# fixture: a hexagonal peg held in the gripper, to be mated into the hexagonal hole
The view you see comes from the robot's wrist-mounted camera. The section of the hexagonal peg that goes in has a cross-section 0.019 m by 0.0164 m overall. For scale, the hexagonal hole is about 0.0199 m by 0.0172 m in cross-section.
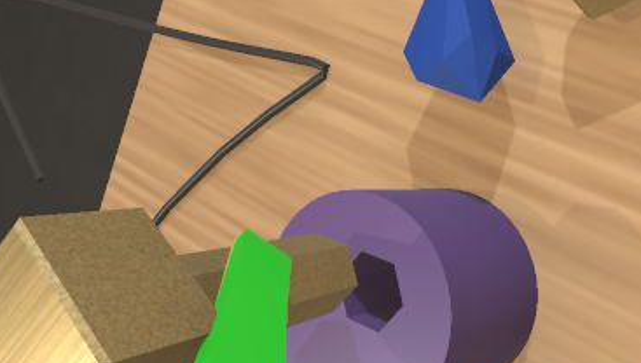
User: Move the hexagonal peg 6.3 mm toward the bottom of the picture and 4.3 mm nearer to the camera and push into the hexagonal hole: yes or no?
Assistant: No. Swing the hexagonal peg's rear end 3 deg toward the top of the picture and 7 deg further from the camera, pivoting on its tip. Then make that move, and guide it straight in.
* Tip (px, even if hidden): (326,271)
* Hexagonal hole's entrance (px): (370,291)
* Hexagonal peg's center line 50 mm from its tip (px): (190,305)
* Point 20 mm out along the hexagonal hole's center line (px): (319,300)
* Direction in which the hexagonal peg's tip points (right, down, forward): [0.47, 0.08, 0.88]
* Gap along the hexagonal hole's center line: 10.6 mm
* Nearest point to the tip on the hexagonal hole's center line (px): (344,296)
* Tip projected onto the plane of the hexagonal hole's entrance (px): (352,267)
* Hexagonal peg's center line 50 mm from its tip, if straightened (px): (165,294)
